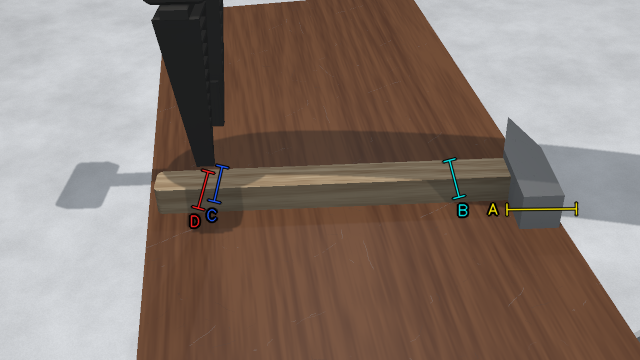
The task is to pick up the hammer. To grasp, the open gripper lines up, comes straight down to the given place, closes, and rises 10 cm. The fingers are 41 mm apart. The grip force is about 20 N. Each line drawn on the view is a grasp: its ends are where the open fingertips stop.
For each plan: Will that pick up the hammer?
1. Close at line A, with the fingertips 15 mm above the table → Yes.
